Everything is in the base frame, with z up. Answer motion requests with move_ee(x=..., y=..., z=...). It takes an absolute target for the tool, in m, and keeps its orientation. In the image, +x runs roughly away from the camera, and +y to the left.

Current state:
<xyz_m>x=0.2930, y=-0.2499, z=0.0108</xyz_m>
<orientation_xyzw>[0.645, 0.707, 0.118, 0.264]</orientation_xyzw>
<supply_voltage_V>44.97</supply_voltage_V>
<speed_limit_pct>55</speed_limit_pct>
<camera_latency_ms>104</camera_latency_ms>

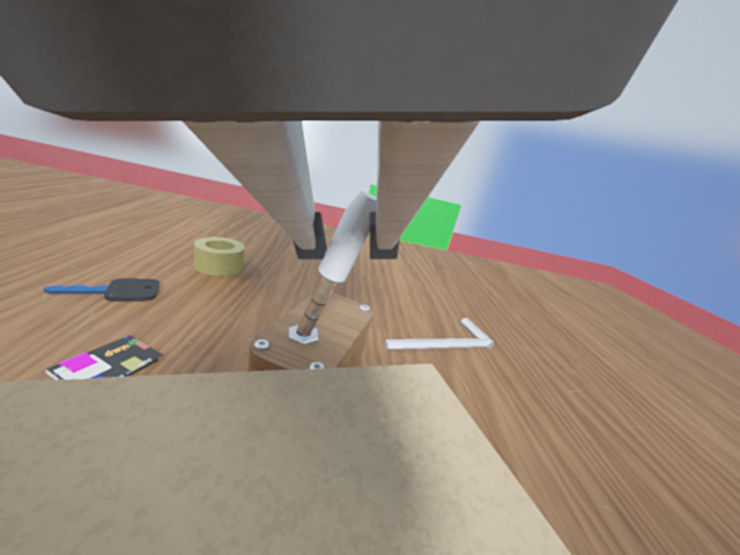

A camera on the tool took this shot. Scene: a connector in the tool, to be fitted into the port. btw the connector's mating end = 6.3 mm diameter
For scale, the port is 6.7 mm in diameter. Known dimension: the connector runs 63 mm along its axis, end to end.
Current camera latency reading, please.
104 ms

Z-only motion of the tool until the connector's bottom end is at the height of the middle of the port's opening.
move_ee(x=0.2930, y=-0.2499, z=0.0085)
